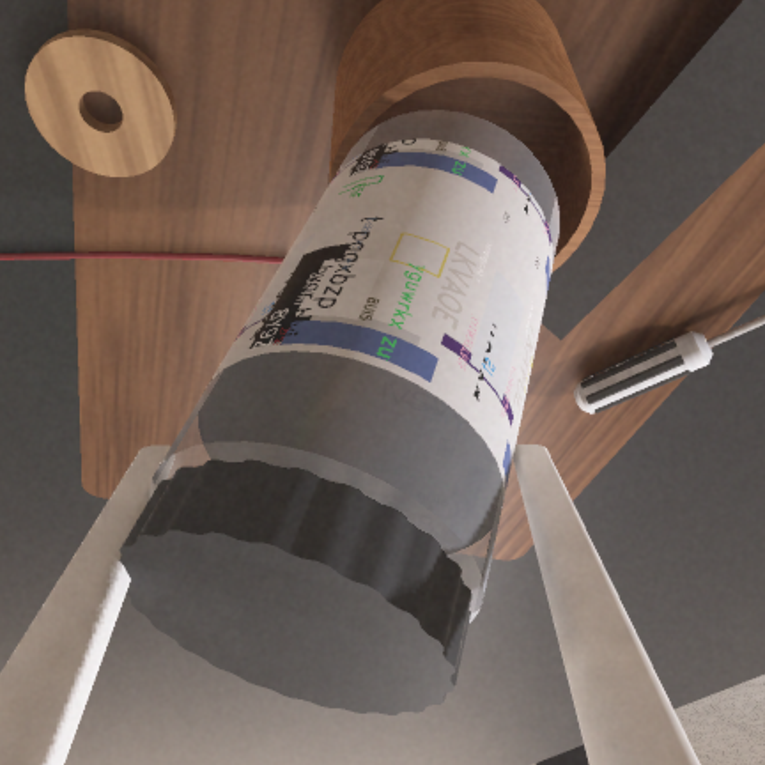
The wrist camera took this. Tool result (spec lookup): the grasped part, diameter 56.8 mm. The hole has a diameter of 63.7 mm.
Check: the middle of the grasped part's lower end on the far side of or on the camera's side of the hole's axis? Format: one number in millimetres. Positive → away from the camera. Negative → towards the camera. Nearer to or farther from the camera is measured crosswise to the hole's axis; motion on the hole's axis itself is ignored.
-1.3

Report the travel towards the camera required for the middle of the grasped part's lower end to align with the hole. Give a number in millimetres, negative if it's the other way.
-1.3

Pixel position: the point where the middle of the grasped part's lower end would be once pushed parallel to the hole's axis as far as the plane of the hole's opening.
(442, 201)

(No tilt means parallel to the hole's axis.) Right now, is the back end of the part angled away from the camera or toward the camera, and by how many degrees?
Toward the camera, 3.8 degrees

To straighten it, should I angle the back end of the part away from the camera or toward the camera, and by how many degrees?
Away from the camera, 3.8 degrees

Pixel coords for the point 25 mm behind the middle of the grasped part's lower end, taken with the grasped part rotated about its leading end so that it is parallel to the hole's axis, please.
(451, 282)

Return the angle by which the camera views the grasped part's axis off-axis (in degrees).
34.5

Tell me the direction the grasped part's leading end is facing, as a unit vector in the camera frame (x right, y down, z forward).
[0.29, -0.73, 0.62]

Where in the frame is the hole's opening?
(464, 202)

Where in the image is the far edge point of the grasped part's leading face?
(454, 302)

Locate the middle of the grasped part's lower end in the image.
(444, 218)

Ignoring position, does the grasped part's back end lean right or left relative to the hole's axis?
Left

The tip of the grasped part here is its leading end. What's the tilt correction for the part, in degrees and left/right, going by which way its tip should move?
15.7° left

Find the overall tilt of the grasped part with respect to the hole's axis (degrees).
16.2
